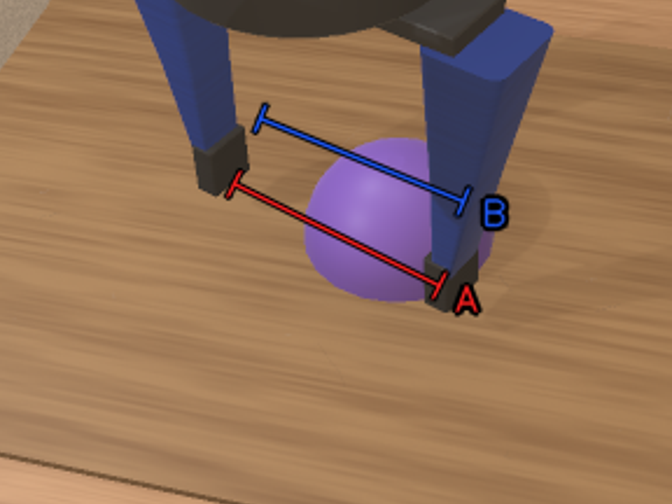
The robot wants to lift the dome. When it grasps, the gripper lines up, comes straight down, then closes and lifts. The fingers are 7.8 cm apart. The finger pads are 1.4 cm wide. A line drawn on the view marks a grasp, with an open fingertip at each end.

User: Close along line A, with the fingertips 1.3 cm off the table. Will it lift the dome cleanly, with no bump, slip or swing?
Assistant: No
